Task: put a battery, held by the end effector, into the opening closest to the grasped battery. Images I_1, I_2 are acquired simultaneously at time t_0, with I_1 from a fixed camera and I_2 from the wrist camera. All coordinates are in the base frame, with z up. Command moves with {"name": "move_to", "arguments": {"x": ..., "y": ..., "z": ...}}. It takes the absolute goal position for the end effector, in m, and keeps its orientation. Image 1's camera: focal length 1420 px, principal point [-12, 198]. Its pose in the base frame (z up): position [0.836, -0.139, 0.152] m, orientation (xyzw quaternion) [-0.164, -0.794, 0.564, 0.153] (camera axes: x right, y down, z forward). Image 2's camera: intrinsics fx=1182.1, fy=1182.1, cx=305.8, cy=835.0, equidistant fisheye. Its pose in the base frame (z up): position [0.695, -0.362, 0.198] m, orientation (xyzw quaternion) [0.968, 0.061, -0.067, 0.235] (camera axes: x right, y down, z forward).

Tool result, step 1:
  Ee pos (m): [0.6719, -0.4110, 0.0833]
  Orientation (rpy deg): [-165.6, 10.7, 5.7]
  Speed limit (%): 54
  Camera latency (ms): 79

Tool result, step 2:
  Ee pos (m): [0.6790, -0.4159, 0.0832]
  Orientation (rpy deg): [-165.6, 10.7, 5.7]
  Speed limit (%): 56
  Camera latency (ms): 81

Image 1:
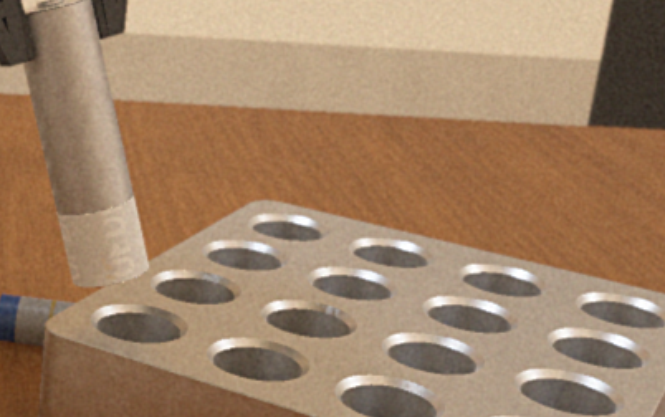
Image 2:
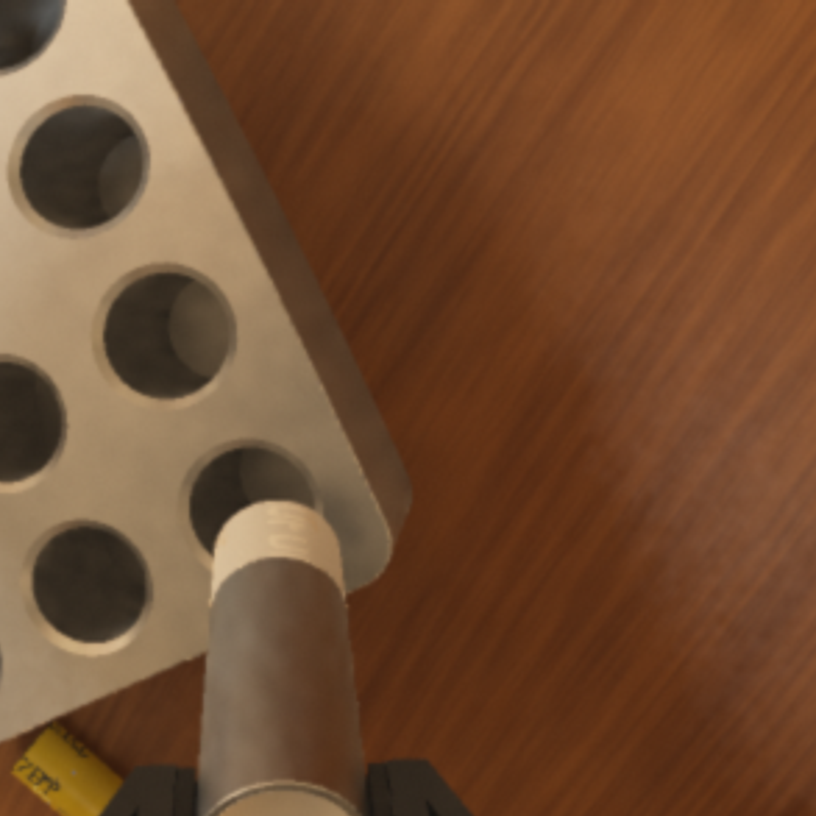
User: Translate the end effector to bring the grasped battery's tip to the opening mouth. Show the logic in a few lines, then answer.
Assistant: Now at [0.6790, -0.4159, 0.0832]
Move by [-0.0068, 0.0035, -0.0117]
x: 0.6790 - 0.0068 = 0.6722
y: -0.4159 + 0.0035 = -0.4124
z: 0.0832 - 0.0117 = 0.0715
Answer: {"name": "move_to", "arguments": {"x": 0.6722, "y": -0.4124, "z": 0.0715}}

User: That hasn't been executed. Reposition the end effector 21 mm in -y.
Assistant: {"name": "move_to", "arguments": {"x": 0.6790, "y": -0.4369, "z": 0.0832}}
